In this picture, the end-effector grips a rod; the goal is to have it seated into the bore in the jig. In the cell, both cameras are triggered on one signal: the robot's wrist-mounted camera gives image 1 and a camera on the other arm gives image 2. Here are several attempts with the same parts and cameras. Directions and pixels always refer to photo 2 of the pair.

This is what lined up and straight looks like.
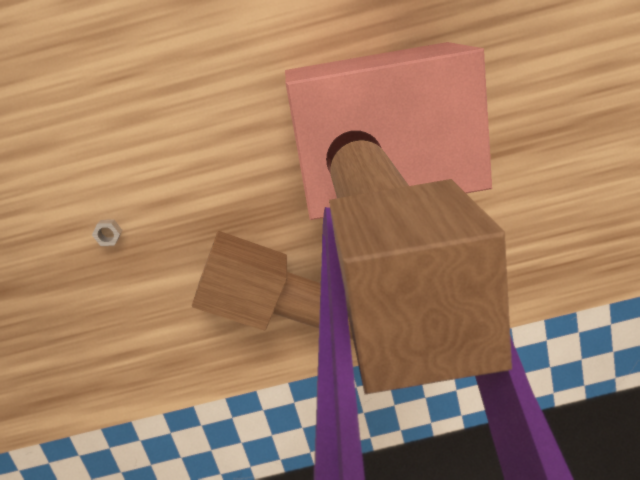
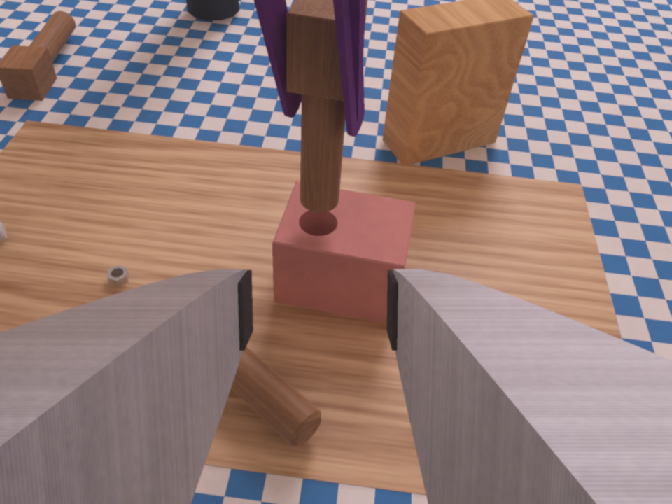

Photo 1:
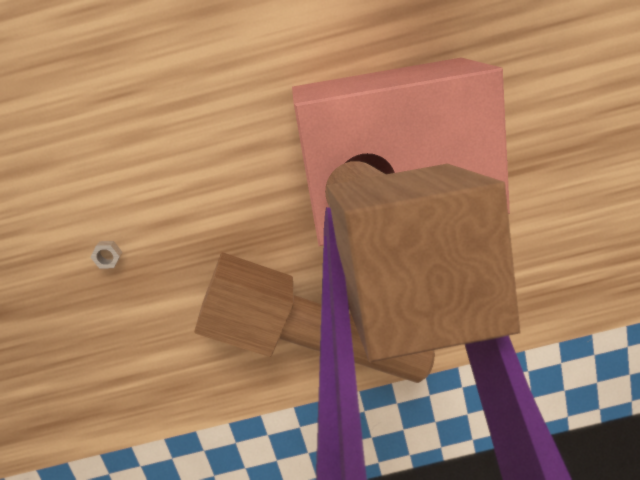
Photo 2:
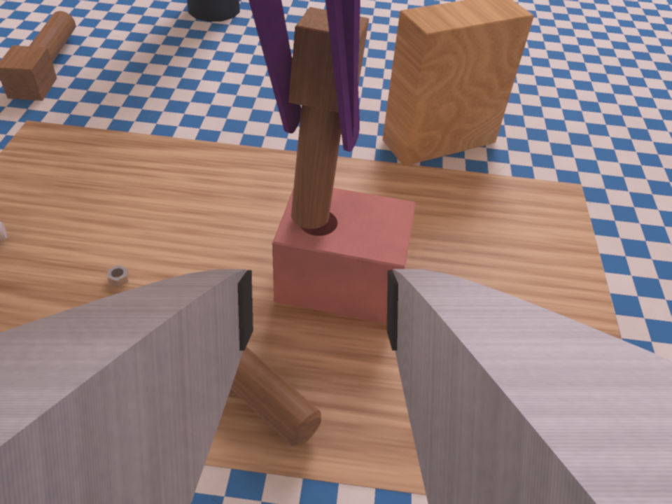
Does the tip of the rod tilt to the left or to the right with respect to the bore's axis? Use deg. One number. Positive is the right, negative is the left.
-4

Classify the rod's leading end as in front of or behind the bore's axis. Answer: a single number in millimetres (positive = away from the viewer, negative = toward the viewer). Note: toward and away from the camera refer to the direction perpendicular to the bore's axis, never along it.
0

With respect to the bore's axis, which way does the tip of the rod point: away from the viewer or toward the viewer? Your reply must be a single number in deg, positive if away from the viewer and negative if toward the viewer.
-7

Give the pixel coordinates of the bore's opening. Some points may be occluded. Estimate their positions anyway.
[318, 222]

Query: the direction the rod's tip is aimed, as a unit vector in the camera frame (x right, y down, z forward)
[-0.13, 0.77, 0.63]

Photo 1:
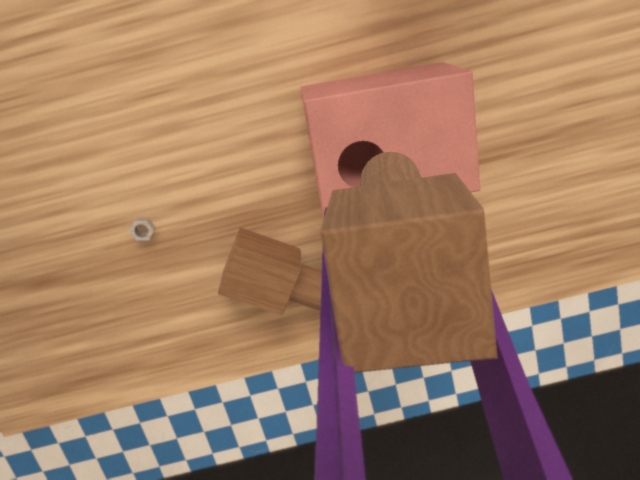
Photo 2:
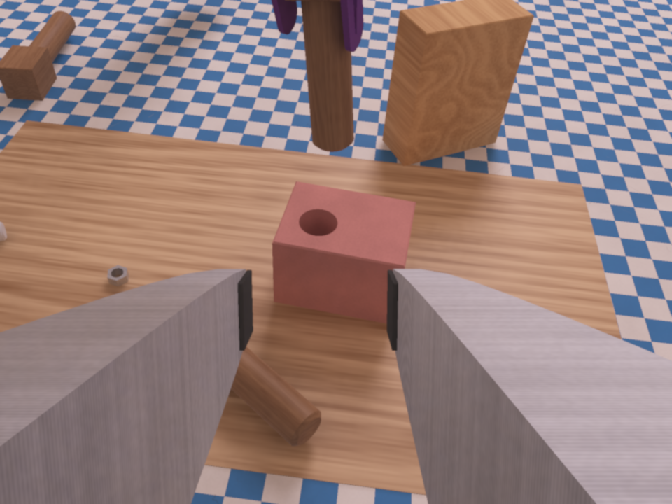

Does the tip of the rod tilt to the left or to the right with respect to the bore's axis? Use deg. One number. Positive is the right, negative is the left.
6

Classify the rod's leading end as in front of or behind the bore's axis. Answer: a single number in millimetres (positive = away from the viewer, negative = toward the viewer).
5

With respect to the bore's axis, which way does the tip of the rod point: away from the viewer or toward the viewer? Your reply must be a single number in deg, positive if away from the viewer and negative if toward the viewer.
-7

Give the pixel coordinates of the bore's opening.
[318, 222]

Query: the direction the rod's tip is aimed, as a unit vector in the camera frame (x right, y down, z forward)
[0.05, 0.77, 0.64]

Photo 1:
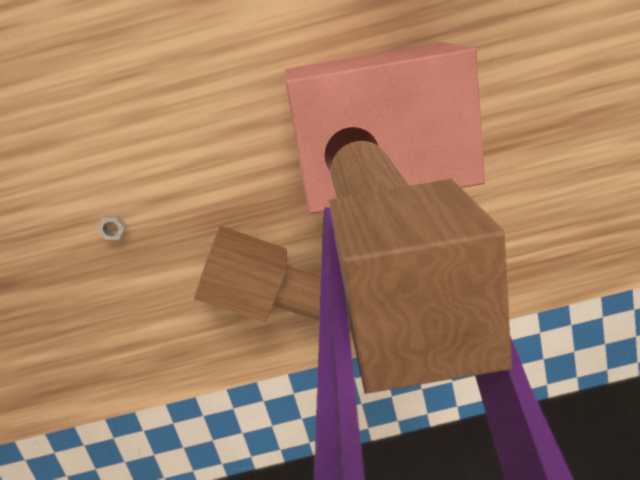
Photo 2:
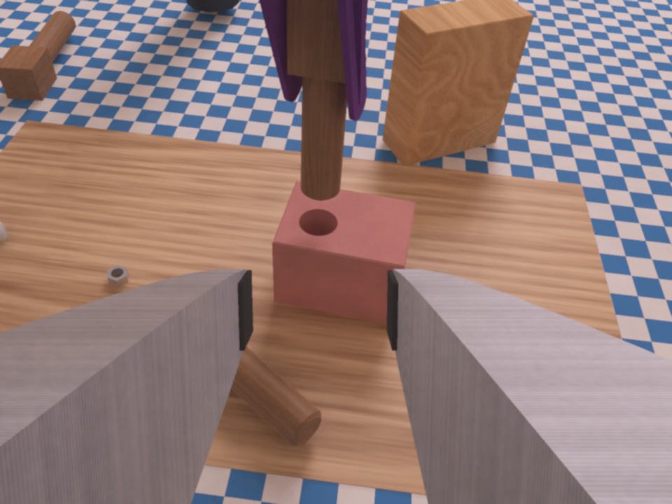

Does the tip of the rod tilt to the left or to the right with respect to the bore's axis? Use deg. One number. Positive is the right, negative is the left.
0

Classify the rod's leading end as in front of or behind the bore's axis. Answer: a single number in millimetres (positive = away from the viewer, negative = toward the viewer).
0

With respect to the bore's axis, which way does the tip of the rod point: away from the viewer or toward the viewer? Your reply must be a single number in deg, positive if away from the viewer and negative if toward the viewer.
0

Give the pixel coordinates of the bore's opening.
[318, 222]

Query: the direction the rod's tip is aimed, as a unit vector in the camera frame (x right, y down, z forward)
[-0.06, 0.69, 0.72]

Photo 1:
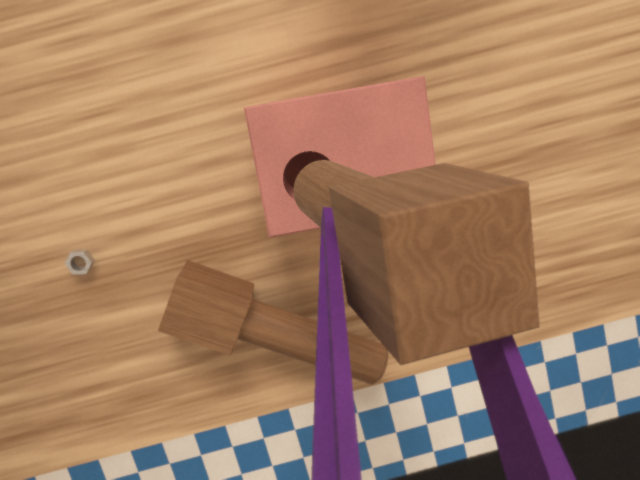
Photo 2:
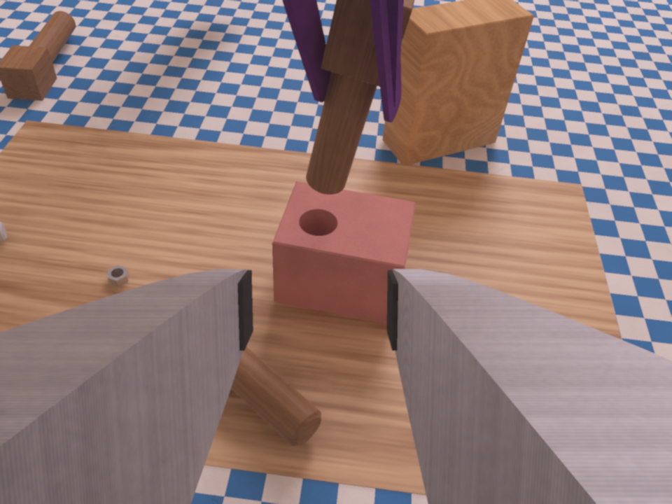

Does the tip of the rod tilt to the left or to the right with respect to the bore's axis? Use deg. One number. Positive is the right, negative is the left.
-9

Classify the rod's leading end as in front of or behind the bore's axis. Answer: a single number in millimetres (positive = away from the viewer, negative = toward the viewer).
-1

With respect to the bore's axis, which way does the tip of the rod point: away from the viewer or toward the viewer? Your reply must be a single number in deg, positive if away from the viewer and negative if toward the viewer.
3

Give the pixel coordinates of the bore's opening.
[318, 222]

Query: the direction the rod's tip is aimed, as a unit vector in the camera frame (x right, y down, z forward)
[-0.21, 0.62, 0.75]
